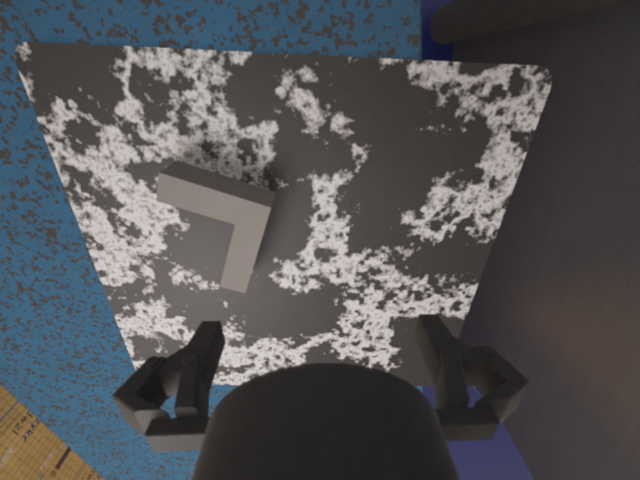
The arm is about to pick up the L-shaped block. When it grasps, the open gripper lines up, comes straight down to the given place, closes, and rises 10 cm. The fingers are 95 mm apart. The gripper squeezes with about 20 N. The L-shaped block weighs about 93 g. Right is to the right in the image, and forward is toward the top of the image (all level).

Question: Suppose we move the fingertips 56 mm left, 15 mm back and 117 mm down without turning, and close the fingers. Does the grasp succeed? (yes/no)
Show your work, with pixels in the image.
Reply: Open fingertips: (196, 242) and (307, 239)
Their height above the table: 13 mm
Way in: clear.
The fingers overlap it by 20 mm from their tips.
Width at the pads: 27 mm
Once gripped, the pads press on it head-on.
Weight: about 93 g
Center of mass: (231, 221), 22 mm horizontally from the middle of where it's gripped
The pads can hold that.
Answer: yes

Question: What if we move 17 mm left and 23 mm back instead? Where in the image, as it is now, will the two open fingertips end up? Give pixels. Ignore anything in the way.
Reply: (197, 364) and (377, 358)

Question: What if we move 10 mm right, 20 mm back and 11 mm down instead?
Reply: (251, 343) and (421, 337)

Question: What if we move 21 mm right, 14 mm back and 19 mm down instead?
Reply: (273, 324) and (439, 318)

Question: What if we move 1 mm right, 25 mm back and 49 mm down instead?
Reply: (250, 304) and (390, 299)

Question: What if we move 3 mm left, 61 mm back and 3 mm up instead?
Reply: (234, 412) and (397, 406)

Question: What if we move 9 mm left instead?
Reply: (204, 332) and (398, 326)

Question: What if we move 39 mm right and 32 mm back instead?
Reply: (304, 373) and (478, 367)

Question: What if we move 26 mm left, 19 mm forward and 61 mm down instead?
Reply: (203, 238) and (352, 234)
